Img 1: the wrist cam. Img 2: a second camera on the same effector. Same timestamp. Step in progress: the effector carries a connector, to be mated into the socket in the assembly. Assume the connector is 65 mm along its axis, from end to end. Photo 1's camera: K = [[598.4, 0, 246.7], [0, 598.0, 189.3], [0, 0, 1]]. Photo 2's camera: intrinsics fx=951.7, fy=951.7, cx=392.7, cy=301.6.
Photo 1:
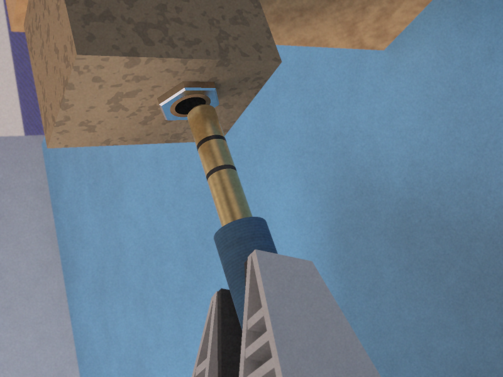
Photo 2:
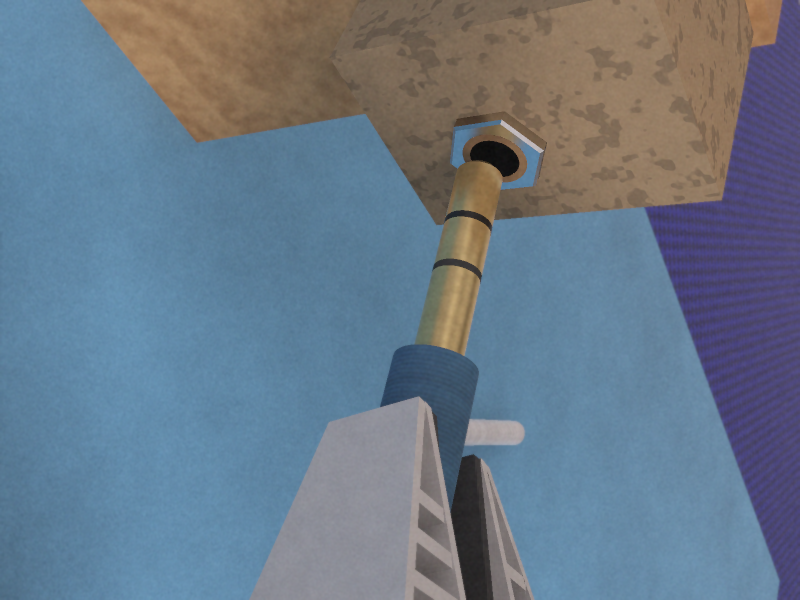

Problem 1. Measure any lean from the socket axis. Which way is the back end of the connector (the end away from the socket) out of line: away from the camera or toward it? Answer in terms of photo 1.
Toward it
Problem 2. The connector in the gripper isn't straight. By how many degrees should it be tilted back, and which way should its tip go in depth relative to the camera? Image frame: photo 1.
7.4°, tip toward the camera
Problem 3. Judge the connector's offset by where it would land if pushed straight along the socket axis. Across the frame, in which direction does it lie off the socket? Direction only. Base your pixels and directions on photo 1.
right
